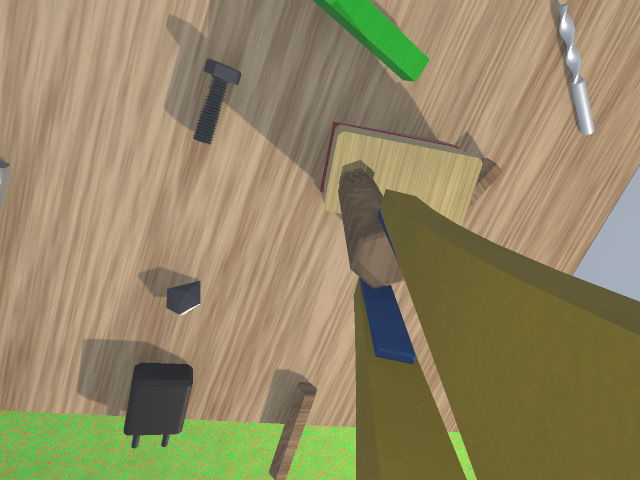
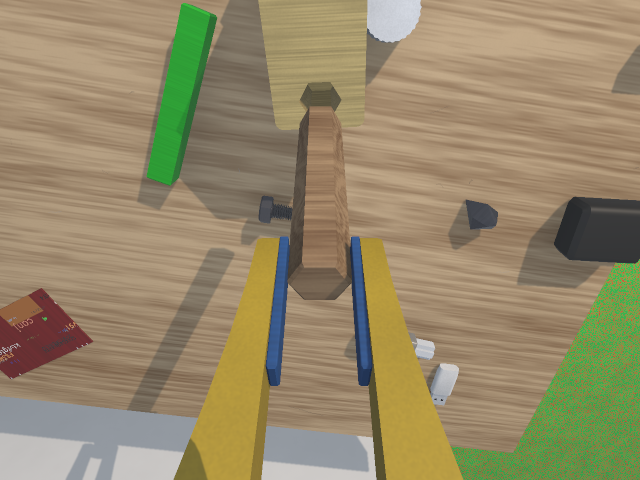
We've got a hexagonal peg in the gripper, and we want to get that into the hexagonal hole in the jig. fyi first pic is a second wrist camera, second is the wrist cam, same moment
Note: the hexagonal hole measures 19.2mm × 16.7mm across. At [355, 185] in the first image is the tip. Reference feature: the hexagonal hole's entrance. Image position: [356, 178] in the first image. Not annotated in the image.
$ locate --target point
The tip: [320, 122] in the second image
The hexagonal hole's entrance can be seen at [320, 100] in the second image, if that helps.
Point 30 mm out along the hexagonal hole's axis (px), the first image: [362, 192]
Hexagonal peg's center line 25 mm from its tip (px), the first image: [360, 199]
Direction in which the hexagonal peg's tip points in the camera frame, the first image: [0.00, -0.35, 0.94]
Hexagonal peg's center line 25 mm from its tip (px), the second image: [320, 154]
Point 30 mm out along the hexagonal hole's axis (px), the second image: [320, 134]
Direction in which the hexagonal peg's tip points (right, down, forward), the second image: [0.00, -0.69, 0.73]
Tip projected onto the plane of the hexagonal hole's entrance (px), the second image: [320, 104]
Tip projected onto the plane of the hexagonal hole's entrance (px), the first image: [353, 177]
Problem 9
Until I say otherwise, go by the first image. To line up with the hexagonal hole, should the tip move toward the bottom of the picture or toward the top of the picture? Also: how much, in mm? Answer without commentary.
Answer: 0.3 mm down
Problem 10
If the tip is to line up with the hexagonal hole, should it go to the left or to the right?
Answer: Right
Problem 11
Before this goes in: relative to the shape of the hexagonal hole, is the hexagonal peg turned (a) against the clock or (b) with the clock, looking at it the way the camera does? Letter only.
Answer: b
